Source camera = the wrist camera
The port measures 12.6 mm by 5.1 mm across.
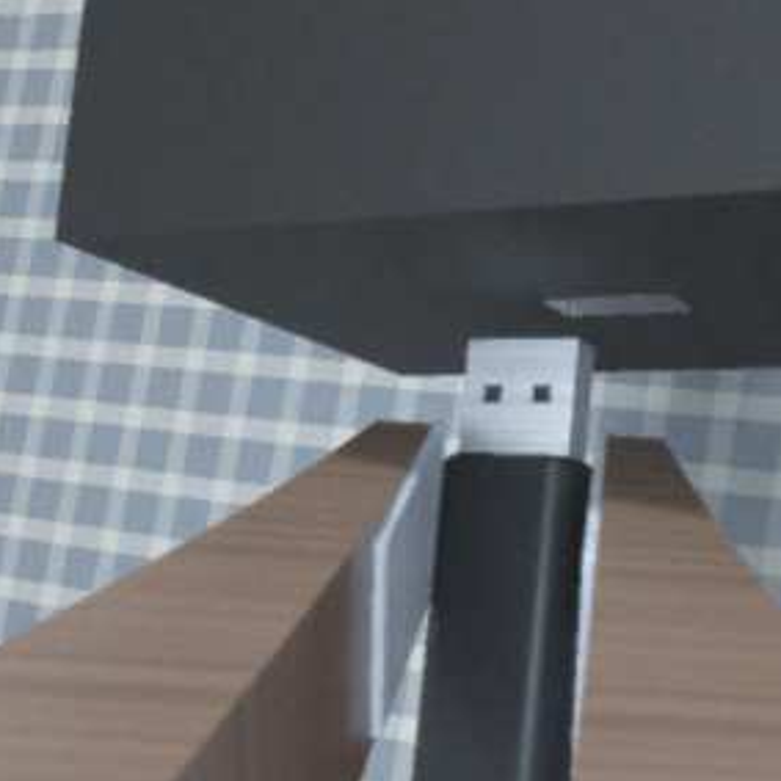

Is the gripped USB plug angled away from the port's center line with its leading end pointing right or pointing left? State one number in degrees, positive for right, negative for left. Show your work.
Leading end at (532, 342)
30 mm back along its center line: (503, 645)
If it were straight, that would be at (508, 645)
The difference has a component of 4.6 px left
At about 10.39 px/mm, that's 4.6 / 10.39 = 0.4 mm
Its tail end leans asin(0.4 / 30) = 1° that way, so its leading end points right
Final answer: 1
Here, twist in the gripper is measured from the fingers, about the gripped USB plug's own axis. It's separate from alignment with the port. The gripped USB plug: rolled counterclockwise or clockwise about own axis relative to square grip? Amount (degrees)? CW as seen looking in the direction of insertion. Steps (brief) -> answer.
Across its leading end, its midline runs from (478, 343) to (587, 342)
Square in the fingers, that would run from (471, 337) to (592, 347)
So it's rolled about 22° counterclockwise
Final answer: counterclockwise, 22°
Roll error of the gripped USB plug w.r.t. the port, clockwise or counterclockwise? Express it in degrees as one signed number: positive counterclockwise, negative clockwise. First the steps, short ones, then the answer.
Across its leading end, its midline runs from (478, 343) to (587, 342)
Matched to the port, that would run from (479, 344) to (586, 341)
So it's rolled about 2° clockwise
Final answer: -2
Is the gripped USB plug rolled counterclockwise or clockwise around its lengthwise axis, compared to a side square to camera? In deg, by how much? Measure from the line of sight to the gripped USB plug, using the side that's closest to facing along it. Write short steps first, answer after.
Across its leading end, its midline runs from (478, 343) to (587, 342)
Square to the camera, that would run from (471, 336) to (592, 348)
So it's rolled about 26° counterclockwise
Final answer: counterclockwise, 26°
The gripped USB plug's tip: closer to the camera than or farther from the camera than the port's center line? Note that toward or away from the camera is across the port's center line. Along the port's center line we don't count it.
farther
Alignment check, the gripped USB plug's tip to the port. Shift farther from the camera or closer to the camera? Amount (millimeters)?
closer, 7.6 mm
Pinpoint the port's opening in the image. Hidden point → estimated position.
(616, 305)
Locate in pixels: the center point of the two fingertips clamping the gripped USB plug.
(517, 502)
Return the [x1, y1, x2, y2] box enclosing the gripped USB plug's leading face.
[468, 336, 596, 348]
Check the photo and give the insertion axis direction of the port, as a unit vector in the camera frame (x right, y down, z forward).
[0.06, -0.99, 0.15]
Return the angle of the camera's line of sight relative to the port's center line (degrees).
76°
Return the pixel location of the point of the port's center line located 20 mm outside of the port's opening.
(602, 513)
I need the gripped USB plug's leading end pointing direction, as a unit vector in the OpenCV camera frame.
[0.08, -0.98, 0.16]
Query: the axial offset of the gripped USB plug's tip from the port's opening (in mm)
2.6 mm
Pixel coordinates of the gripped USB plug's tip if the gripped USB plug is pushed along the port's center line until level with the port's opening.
(534, 317)
